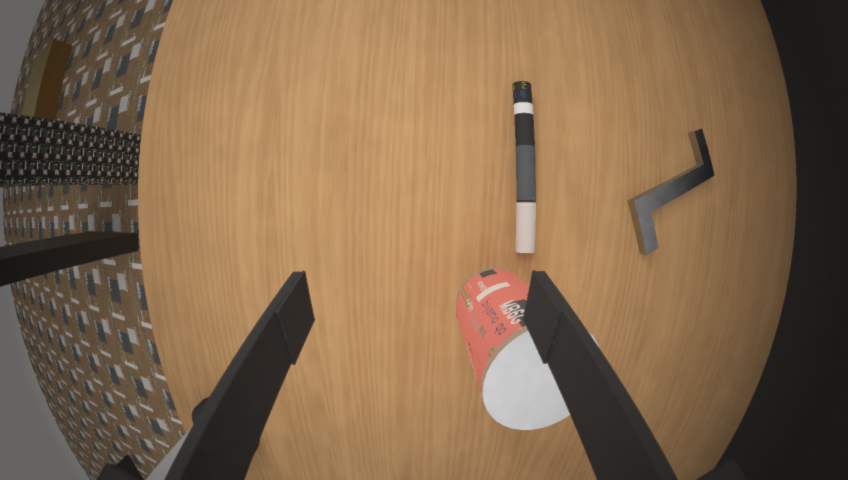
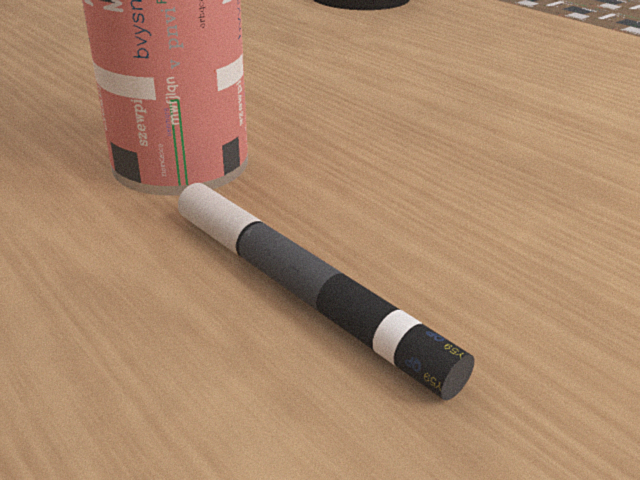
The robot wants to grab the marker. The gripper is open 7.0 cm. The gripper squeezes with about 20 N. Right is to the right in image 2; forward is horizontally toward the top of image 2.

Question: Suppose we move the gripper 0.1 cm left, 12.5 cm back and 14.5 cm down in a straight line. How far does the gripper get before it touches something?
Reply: All the way
